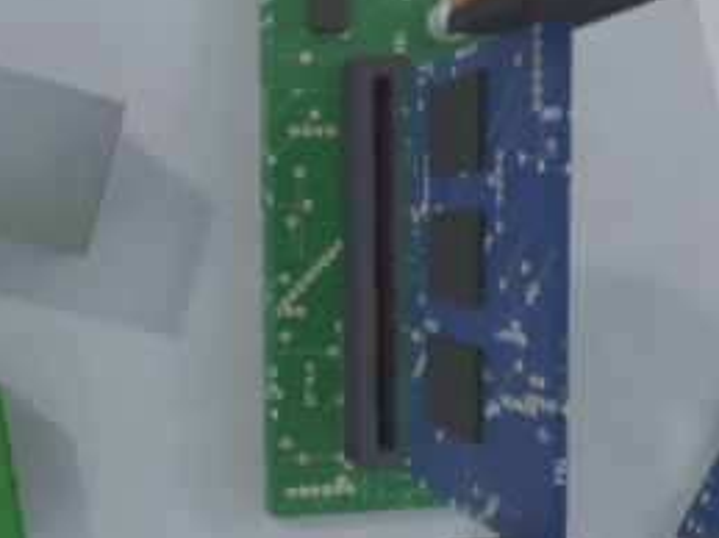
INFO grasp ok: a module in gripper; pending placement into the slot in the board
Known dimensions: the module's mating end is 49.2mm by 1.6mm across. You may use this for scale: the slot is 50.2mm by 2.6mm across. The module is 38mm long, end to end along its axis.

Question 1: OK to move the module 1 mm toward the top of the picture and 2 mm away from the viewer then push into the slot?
Yes. It's already straight, so go ahead.
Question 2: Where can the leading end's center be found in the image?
(407, 272)
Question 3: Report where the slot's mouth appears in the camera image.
(385, 262)
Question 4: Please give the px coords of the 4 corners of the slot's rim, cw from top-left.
(374, 74), (393, 74), (397, 449), (378, 450)
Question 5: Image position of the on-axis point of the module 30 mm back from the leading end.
(522, 288)
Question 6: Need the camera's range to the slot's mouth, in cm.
14.9 cm
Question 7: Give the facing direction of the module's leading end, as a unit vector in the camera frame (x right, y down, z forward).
[-0.21, -0.02, 0.98]
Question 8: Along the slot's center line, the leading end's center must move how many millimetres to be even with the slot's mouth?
13 mm
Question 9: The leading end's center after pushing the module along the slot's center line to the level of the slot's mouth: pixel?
(373, 270)
